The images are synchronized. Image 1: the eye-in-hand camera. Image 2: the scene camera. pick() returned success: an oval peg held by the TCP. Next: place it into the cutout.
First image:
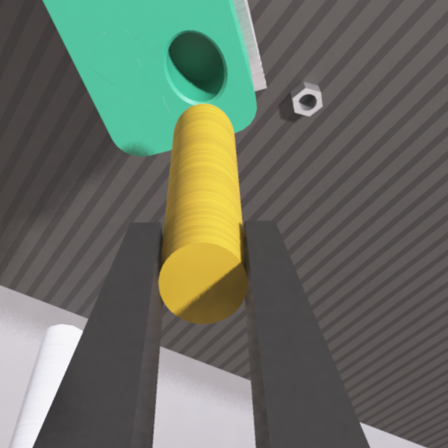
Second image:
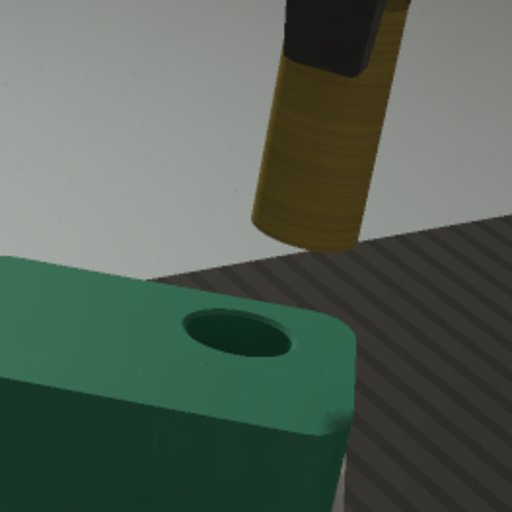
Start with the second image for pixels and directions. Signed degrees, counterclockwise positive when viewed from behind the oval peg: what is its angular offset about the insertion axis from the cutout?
-16
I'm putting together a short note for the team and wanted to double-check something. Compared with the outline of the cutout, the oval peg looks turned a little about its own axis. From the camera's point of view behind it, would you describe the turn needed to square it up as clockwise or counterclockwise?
Counterclockwise
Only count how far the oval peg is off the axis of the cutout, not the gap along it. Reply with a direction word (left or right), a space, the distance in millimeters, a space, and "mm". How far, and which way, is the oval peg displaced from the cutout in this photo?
right 10 mm
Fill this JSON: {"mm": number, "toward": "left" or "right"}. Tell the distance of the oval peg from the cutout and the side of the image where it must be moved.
{"mm": 10, "toward": "left"}
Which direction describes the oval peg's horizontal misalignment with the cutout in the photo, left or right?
Right
